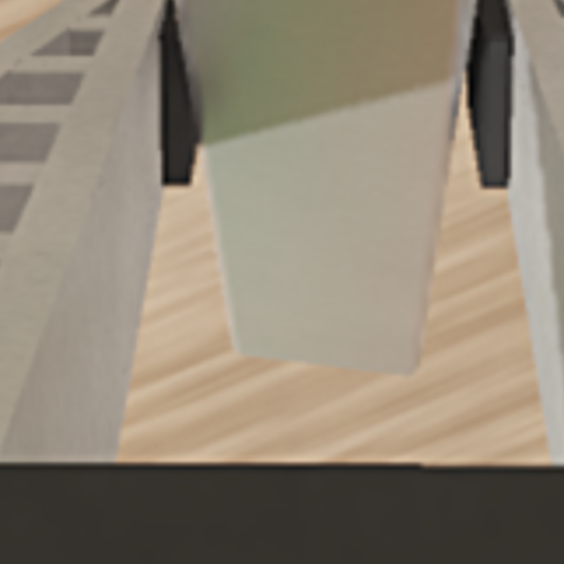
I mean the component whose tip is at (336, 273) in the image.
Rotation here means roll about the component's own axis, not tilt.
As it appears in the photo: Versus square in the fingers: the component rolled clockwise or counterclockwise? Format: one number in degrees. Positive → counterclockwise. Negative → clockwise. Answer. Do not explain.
-7.2
